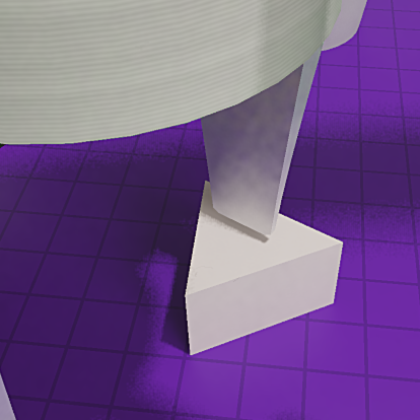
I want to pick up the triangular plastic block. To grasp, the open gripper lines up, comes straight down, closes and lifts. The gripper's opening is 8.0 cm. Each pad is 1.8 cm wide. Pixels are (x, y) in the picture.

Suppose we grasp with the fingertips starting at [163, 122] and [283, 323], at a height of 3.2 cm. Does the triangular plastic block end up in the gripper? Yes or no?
No
